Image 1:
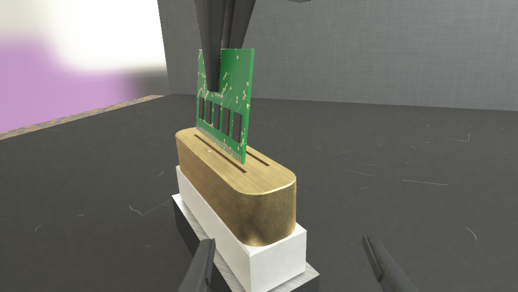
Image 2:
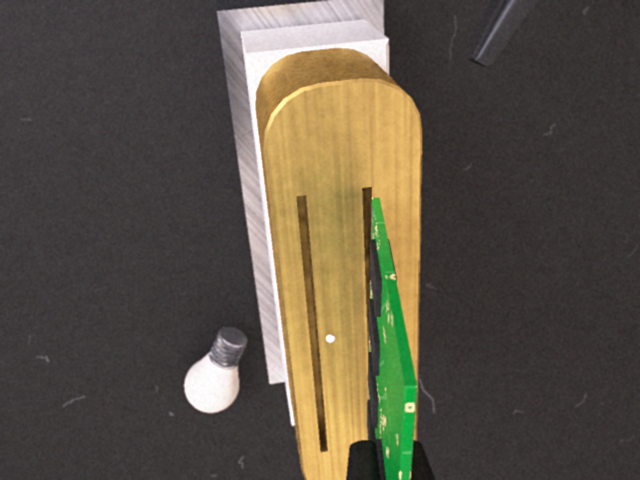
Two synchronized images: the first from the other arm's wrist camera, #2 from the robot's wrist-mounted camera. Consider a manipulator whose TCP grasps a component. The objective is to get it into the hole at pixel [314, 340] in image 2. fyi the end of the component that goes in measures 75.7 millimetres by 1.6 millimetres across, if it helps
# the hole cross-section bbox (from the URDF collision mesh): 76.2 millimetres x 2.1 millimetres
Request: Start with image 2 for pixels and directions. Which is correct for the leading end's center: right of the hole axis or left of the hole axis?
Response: right
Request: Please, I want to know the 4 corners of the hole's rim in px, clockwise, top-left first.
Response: (296, 201), (306, 200), (327, 448), (320, 449)
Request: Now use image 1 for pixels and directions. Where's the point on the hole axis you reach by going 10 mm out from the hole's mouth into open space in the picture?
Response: (234, 130)
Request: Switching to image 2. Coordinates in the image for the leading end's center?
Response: (372, 342)
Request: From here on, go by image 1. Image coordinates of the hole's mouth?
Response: (235, 145)
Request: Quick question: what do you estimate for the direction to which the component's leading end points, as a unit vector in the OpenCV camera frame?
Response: [-0.09, 0.96, 0.27]
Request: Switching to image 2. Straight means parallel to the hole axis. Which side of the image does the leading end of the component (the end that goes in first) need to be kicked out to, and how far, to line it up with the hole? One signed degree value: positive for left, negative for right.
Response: 9°
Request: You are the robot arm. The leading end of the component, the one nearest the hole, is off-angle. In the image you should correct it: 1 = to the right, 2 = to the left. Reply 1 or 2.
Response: 2
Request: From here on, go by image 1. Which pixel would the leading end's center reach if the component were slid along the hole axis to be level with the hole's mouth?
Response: (216, 149)
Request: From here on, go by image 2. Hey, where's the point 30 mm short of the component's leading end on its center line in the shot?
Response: (384, 443)
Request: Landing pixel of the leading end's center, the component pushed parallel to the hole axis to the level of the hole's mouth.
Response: (368, 331)
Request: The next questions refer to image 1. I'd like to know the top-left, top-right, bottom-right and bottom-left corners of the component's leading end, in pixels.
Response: (196, 129), (199, 129), (243, 163), (240, 163)
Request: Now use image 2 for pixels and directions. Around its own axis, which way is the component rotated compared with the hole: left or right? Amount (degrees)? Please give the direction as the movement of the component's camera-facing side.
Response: right, 2°
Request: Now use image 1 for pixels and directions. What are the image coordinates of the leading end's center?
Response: (216, 143)
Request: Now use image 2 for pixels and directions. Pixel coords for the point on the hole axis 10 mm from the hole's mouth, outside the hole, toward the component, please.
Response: (320, 368)
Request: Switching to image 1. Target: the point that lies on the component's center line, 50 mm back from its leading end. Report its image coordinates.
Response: (220, 57)
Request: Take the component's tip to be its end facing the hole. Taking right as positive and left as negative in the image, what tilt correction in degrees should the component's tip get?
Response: 8°
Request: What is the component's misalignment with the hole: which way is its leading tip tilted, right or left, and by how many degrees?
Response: Left, 8 degrees
